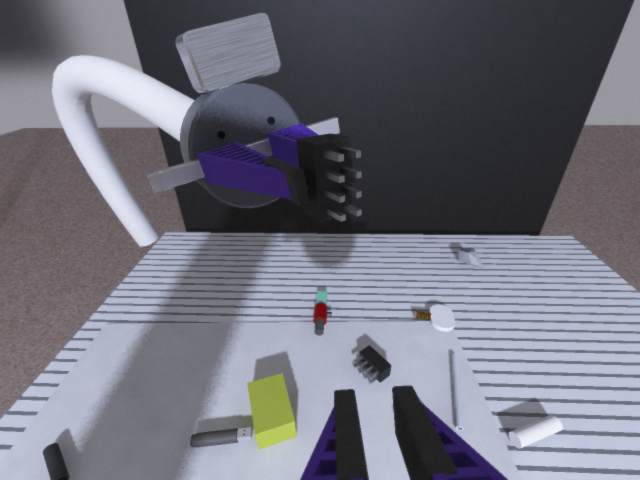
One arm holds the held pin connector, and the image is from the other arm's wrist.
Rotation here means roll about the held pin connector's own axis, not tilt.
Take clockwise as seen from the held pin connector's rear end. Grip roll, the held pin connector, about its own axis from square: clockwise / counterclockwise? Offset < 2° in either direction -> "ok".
Counterclockwise
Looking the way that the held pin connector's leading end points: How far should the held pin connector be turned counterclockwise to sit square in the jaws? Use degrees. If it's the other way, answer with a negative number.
-7
